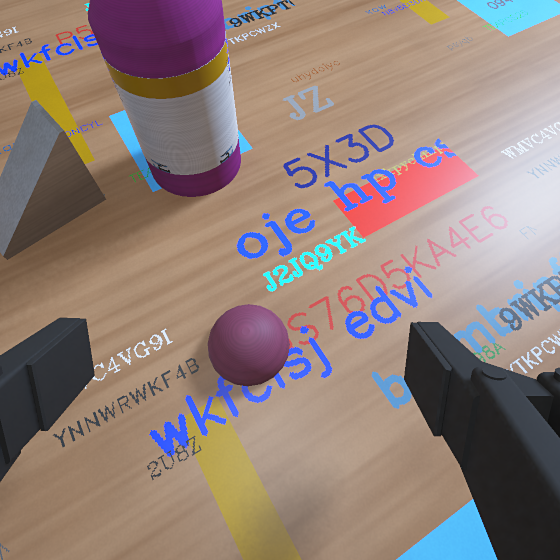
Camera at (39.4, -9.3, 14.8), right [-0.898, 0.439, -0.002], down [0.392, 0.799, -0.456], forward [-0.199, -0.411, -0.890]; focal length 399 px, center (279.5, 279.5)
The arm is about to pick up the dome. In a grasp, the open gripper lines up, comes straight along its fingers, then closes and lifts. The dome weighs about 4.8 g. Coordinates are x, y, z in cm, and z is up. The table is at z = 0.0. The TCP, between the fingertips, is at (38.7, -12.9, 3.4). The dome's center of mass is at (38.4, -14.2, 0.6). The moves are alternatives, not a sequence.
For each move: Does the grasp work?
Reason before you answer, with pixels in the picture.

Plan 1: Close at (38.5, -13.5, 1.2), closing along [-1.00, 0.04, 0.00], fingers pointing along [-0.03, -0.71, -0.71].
Open fingertips: (118, 409) and (365, 304)
Their height above the table: 1.2 cm
Way in: clear.
The fingers overlap it by 0.3 cm from their tips.
They only catch its edge, so the first finger pushes it aside.
Answer: No.

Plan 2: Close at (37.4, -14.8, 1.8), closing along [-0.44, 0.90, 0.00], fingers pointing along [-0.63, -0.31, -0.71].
Open fingertips: (170, 236) and (376, 383)
Their height above the table: 1.8 cm
Way in: clear.
The fingers overlap it by 0.6 cm from their tips.
They meet a corner or a slope.
That's too steep for friction to hold.
Answer: No.
